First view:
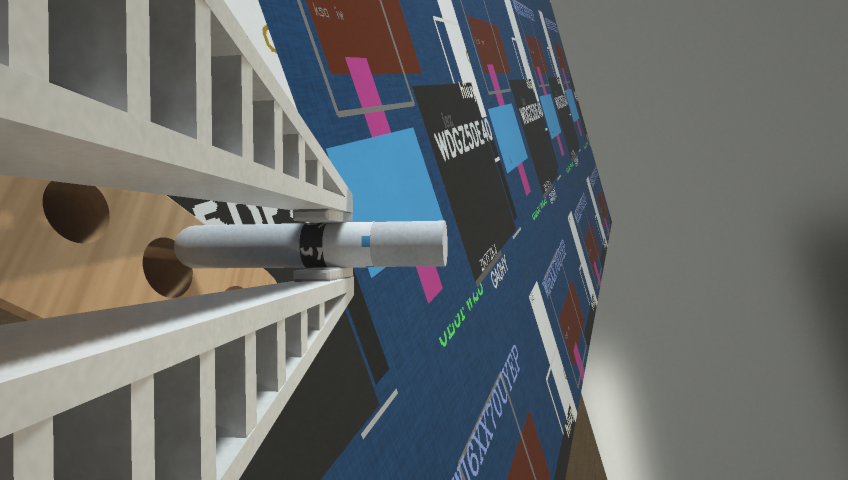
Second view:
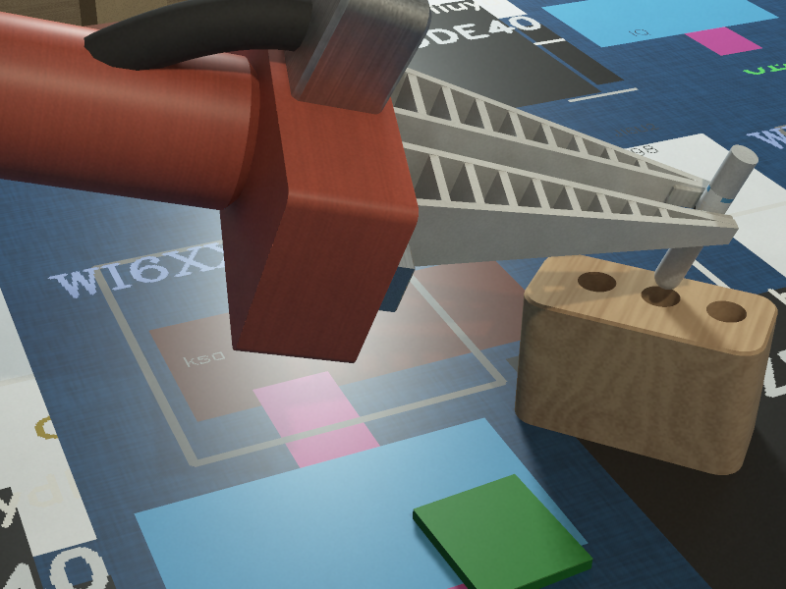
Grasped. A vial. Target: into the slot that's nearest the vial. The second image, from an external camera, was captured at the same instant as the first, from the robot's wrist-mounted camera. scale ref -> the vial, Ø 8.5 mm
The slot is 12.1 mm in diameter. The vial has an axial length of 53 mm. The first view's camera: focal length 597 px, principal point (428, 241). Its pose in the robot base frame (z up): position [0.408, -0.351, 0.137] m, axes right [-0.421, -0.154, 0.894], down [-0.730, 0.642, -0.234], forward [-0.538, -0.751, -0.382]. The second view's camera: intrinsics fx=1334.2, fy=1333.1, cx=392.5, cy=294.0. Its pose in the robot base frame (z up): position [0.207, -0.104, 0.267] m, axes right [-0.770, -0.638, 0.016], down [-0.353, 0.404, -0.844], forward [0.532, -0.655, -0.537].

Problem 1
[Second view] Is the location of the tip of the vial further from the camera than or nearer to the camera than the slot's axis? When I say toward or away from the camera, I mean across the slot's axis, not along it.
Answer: Further

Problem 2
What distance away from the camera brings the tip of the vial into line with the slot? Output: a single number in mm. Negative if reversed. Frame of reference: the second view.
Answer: -4.0

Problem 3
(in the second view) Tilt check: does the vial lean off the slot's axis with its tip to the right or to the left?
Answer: Left

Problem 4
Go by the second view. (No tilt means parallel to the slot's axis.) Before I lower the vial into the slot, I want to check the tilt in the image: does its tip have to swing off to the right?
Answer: Yes

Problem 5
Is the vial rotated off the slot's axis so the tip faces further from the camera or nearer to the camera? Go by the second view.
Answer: Further

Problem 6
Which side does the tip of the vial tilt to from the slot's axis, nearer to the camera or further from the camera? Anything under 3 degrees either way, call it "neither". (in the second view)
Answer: Further

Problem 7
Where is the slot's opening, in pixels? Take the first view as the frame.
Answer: (168, 267)

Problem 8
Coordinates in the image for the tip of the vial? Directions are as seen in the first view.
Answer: (177, 247)

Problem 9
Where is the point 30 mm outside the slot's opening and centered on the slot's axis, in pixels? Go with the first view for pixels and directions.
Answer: (292, 230)

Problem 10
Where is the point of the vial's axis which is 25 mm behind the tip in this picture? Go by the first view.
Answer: (299, 245)

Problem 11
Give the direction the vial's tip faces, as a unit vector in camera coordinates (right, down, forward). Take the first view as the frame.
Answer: [-0.99, 0.01, 0.13]

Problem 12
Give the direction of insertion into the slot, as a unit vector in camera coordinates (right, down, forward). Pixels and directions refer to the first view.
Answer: [-0.89, 0.23, 0.38]

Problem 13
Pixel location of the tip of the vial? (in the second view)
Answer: (662, 285)

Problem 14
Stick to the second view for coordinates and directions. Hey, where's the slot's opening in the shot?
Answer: (660, 296)

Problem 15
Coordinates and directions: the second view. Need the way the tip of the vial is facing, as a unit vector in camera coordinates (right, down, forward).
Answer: [-0.31, 0.70, 0.64]

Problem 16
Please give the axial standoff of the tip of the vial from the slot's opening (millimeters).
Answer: 1.6

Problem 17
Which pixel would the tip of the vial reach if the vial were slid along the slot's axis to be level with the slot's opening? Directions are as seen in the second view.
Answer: (661, 289)

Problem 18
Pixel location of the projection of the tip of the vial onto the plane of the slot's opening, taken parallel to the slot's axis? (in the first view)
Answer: (171, 249)

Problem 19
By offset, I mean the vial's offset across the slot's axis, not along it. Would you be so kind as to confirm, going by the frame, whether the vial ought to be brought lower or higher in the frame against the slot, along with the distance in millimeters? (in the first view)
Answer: Lower, 3.3 mm

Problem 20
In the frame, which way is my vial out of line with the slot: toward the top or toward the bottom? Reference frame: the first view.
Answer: top
